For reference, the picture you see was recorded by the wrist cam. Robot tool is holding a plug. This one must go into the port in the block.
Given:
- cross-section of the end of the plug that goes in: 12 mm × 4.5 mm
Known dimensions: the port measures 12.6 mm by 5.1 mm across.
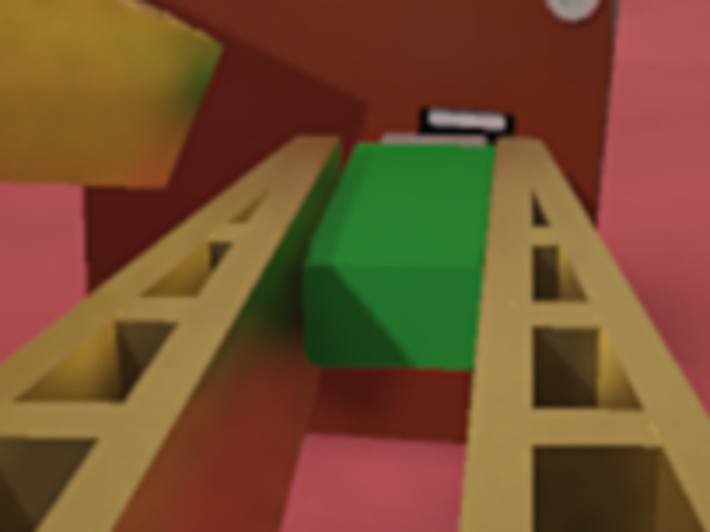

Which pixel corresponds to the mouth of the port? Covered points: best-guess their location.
[466, 129]

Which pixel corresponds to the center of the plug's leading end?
[434, 153]

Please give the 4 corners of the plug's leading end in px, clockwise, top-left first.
[383, 134], [485, 135], [485, 172], [384, 171]

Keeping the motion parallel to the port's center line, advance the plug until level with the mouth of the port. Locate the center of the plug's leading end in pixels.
[442, 115]

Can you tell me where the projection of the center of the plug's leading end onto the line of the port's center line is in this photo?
[460, 168]

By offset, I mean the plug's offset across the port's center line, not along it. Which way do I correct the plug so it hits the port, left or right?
right

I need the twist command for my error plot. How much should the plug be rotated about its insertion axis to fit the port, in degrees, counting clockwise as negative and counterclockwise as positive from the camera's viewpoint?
-4°

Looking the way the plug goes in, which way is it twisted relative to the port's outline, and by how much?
Counterclockwise, 4°

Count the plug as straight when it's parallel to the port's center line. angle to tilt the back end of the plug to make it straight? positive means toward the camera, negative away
-3°

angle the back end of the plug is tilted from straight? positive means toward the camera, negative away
+3°

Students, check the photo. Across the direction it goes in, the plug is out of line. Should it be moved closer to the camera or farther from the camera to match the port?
Farther

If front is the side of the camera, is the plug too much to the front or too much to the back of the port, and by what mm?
Too much to the front, 1 mm.

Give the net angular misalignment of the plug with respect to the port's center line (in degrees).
3°
